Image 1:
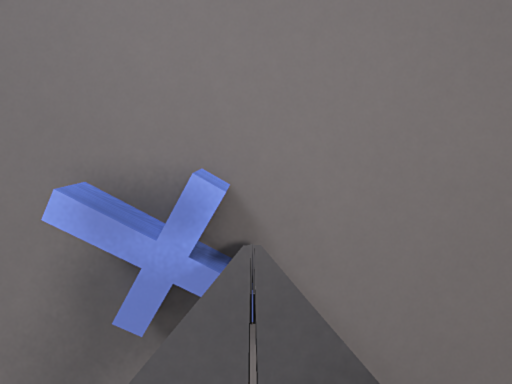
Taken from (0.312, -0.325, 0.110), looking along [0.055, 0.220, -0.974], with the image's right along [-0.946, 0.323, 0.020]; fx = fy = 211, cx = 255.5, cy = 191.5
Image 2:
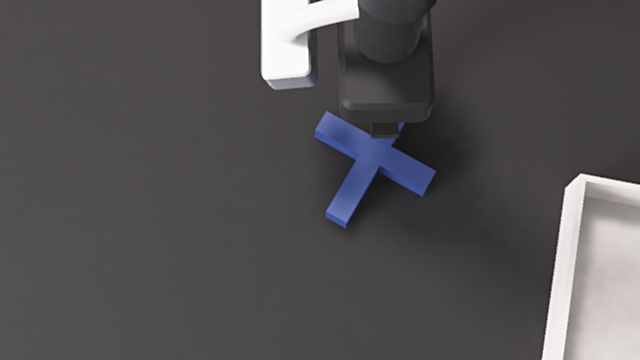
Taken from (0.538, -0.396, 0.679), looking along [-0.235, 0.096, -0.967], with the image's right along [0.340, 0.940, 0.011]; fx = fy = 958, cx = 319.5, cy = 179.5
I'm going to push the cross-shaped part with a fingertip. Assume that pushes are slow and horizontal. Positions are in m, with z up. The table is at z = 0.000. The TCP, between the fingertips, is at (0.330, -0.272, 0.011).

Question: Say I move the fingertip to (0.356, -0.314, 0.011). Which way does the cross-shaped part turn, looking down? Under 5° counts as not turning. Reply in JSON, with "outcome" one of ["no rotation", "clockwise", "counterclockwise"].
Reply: {"outcome": "counterclockwise"}

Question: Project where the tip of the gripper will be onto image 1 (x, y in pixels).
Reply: (171, 196)

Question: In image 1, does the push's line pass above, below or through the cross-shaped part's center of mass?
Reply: Above it

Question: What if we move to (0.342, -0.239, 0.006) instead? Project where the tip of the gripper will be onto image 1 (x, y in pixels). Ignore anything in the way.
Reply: (250, 306)

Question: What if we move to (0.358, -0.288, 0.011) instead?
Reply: (189, 244)

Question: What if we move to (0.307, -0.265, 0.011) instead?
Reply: (298, 253)

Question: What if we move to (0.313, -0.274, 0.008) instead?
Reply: (281, 237)
